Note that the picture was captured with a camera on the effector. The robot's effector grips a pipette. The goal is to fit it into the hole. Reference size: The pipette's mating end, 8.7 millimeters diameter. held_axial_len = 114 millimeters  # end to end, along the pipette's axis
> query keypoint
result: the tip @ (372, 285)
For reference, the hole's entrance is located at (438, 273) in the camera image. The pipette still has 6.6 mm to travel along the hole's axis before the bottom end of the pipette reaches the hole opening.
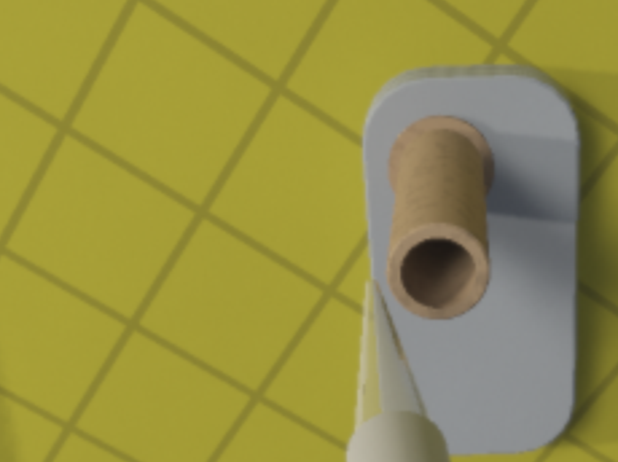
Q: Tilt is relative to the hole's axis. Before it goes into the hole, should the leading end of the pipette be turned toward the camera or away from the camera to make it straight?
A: toward

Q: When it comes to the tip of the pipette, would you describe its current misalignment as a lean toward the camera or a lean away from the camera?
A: Away

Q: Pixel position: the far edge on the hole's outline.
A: (434, 308)

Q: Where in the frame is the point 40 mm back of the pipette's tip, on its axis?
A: (392, 422)

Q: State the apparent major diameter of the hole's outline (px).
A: 76 px

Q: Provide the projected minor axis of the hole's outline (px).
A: 70 px

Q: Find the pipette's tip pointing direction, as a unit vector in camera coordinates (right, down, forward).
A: [-0.11, -0.45, 0.89]

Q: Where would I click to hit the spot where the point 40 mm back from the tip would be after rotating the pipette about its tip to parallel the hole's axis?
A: (349, 434)

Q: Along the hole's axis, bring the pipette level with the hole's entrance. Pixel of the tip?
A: (375, 266)
